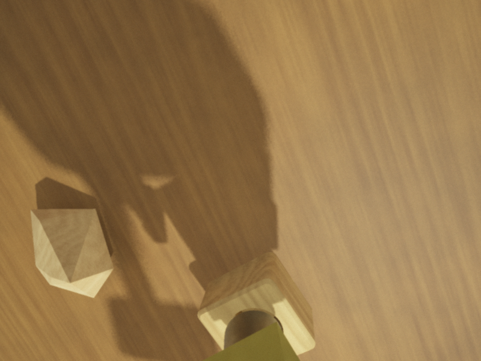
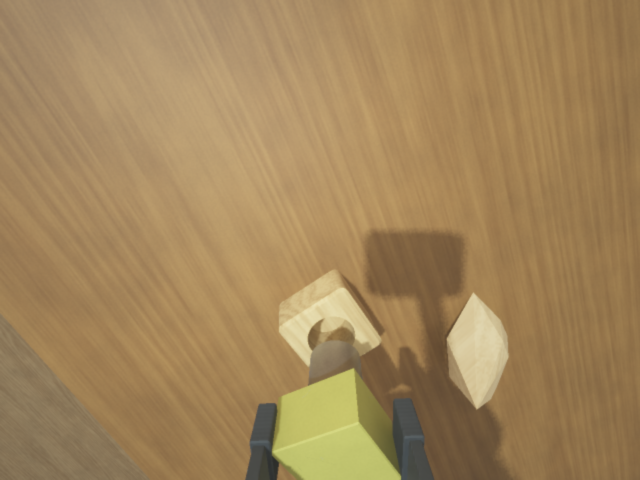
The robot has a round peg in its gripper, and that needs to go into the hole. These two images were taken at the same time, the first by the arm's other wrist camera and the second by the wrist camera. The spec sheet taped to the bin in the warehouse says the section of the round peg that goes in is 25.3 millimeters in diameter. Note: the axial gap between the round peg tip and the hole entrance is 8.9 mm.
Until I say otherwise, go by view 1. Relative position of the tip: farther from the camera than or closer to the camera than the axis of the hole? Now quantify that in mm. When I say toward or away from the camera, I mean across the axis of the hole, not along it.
closer, 5.5 mm

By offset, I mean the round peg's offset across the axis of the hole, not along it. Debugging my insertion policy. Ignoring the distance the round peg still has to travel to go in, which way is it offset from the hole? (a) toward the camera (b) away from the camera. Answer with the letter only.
a

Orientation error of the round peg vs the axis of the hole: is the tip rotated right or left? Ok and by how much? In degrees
left, 7 degrees

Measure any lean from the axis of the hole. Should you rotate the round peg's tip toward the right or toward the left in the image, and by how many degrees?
Toward the right, 7°
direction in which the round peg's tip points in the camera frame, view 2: [0.03, -0.42, 0.91]

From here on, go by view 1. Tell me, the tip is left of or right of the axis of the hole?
left

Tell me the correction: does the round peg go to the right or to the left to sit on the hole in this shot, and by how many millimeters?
To the right, 1.0 millimeters
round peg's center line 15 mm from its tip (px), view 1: [255, 357]
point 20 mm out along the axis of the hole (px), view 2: [337, 363]
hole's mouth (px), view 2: [331, 337]
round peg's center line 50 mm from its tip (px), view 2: [337, 461]
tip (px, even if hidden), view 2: [335, 357]
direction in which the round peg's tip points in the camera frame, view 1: [-0.02, -0.18, 0.98]

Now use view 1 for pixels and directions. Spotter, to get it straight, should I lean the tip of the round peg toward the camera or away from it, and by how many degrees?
Toward the camera, 8°

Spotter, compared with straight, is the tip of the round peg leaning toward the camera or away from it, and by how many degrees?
Away from the camera, 8°
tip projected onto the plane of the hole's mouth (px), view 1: [254, 321]
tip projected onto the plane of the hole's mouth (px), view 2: [332, 346]
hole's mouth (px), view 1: [255, 331]
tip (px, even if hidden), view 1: [253, 335]
